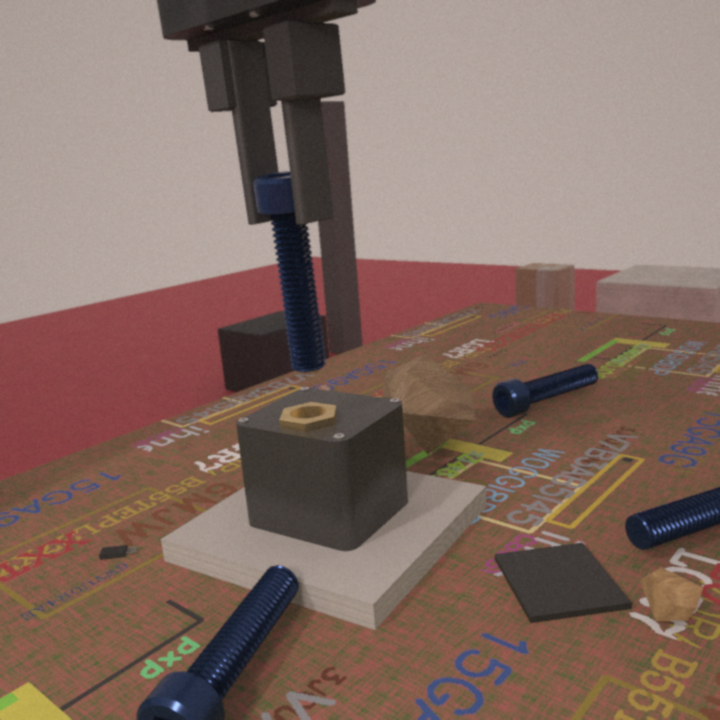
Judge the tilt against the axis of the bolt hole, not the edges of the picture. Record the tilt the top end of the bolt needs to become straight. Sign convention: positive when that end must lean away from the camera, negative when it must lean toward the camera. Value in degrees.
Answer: 6°
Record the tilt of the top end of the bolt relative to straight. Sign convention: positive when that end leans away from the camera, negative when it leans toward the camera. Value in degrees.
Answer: -6°
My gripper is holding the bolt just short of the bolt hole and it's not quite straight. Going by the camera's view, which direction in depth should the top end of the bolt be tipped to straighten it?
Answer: Away from the camera
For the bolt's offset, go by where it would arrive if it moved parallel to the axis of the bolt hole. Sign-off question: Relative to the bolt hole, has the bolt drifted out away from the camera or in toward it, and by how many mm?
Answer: Out away from the camera, 3.0 mm
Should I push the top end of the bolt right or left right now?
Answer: Right
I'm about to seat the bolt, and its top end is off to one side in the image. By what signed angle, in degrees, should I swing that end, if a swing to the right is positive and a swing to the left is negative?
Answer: 2°
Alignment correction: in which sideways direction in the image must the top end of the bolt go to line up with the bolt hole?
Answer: Right
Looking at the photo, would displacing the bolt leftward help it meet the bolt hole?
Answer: Yes
